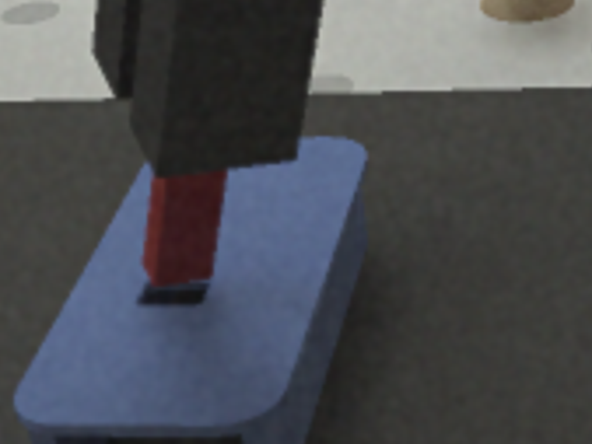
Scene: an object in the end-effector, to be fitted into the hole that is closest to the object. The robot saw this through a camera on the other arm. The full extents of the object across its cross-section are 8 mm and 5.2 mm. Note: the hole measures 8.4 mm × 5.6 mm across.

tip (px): (177, 270)
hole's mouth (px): (173, 292)
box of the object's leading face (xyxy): [140, 253, 213, 288]
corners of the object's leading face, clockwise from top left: (140, 262), (200, 253), (213, 279), (153, 288)
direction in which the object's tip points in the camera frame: [-0.18, 0.79, 0.58]
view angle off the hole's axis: 59.7°
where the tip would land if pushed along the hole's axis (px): (180, 292)
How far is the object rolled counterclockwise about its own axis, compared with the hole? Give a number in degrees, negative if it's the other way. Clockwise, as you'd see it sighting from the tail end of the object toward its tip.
32.5
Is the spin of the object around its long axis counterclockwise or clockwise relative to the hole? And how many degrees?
32.5° counterclockwise
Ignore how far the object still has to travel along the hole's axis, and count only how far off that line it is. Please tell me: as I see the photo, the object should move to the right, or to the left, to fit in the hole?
To the left
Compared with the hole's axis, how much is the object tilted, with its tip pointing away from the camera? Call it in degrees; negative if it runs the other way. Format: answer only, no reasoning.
12.5
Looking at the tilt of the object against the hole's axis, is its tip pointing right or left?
left
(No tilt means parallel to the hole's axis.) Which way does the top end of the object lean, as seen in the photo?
Right
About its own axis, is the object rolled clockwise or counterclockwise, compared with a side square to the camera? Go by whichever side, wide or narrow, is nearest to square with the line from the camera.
counterclockwise
